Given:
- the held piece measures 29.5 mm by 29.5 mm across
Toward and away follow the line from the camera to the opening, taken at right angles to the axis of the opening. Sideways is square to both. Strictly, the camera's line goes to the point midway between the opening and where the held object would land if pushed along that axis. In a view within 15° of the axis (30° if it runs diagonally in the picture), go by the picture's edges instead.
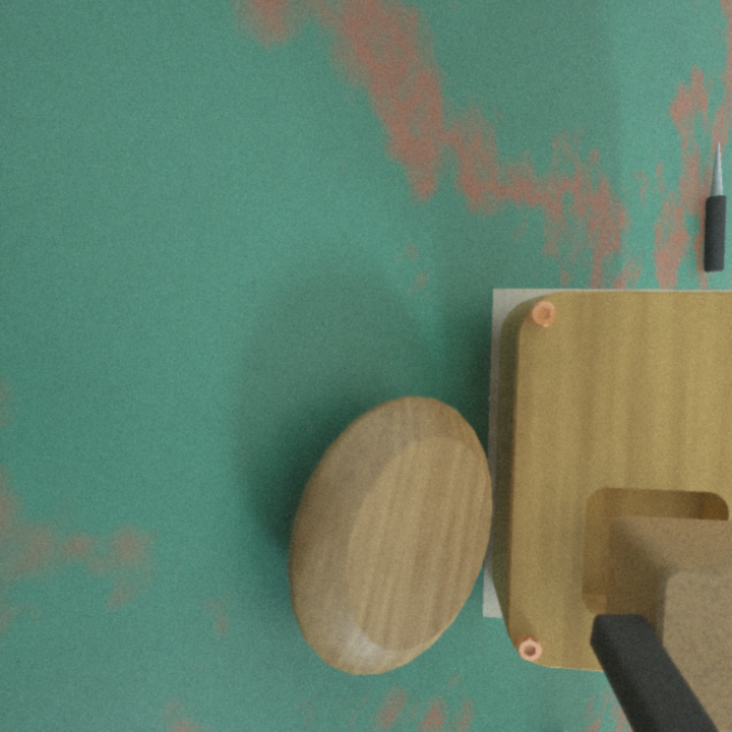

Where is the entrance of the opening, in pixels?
x=653, y=555
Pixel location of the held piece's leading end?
x=676, y=582
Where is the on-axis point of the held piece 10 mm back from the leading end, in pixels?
x=701, y=608
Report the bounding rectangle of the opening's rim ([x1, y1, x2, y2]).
[580, 486, 730, 624]
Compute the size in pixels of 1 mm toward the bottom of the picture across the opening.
4.2
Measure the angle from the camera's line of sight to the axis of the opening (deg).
32
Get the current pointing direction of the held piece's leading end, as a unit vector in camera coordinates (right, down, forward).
[0.10, -0.08, 0.99]
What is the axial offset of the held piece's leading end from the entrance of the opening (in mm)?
11.0
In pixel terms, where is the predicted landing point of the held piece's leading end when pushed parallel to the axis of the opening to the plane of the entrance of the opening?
x=653, y=560
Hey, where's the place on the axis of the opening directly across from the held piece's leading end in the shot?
x=676, y=577
